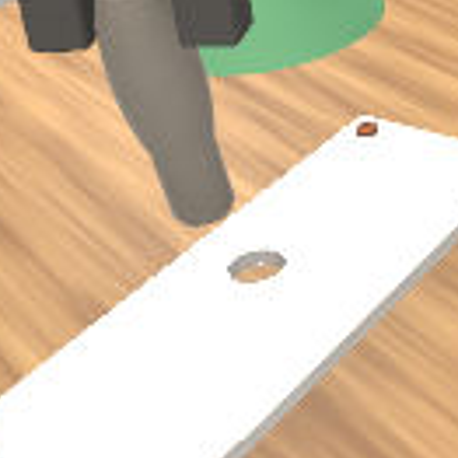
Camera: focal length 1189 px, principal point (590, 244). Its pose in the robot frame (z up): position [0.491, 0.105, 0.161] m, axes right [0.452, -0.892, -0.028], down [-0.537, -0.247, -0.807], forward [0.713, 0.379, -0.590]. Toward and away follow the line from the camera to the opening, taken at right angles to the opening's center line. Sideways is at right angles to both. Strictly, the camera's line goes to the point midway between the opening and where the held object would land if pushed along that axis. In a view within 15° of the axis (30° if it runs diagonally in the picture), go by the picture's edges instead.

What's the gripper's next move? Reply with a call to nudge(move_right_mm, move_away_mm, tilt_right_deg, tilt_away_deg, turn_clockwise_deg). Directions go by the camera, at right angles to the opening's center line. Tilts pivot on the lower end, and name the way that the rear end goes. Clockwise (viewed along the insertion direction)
nudge(6.2, 15.1, 4, -1, 0)

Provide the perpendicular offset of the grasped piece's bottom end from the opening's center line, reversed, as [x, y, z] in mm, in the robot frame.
[14.6, 7.1, 0.0]

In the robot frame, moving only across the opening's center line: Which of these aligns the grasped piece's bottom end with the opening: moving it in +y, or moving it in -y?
+y
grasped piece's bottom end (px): (206, 211)
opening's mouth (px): (256, 265)
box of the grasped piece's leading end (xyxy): [179, 196, 232, 226]
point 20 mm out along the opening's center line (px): (235, 178)
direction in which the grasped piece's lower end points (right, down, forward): [0.10, 0.80, 0.59]
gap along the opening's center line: 23.9 mm
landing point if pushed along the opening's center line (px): (235, 320)
